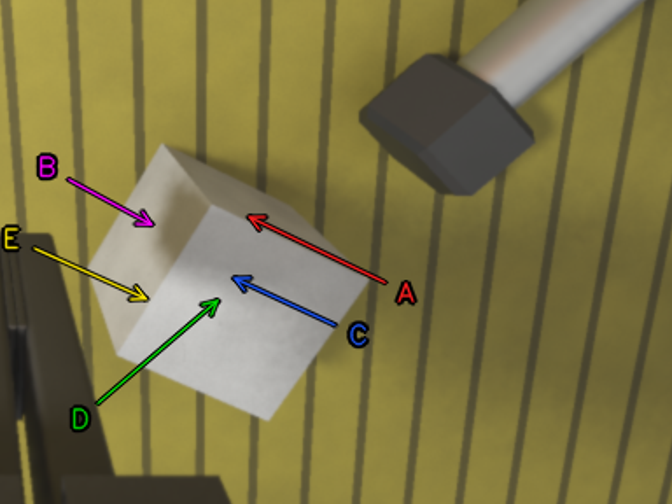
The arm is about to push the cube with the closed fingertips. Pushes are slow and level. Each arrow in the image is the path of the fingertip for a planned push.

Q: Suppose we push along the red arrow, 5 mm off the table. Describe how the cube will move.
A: It slides, and turns counterclockwise by about 30° (seen from above).

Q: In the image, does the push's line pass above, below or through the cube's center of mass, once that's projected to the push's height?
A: Above it

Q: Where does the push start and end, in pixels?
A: From (385, 282) to (249, 217)
